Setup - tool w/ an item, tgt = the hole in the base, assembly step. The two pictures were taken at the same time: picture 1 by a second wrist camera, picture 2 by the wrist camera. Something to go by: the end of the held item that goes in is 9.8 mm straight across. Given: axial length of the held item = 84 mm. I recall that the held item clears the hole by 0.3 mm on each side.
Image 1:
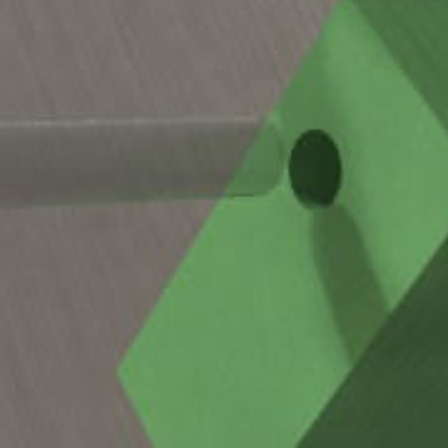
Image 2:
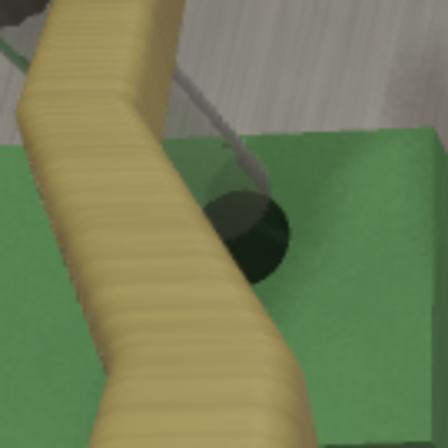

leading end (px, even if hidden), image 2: (225, 195)
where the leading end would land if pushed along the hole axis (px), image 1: (303, 155)
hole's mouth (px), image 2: (240, 238)

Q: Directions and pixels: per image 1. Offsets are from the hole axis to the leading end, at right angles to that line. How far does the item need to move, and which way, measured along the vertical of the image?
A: 2.0 mm toward the bottom

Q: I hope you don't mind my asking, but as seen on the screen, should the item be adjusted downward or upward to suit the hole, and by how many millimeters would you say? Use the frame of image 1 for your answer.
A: Downward, 2.0 mm
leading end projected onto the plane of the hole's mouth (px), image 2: (238, 210)

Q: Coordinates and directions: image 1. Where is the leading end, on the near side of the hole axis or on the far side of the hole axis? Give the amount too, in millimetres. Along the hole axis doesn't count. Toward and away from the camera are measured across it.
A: far side, 2.2 mm

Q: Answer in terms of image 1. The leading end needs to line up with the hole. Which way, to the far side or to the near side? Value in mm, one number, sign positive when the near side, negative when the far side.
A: +2.2
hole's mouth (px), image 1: (314, 170)
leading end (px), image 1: (263, 156)
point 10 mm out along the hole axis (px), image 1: (252, 172)
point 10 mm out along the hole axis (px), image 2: (219, 215)
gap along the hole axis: 6.4 mm
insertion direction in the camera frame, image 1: [0.78, 0.00, 0.62]
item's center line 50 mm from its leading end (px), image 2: (83, 46)

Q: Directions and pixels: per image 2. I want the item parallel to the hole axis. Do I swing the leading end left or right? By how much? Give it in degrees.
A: left, 1°
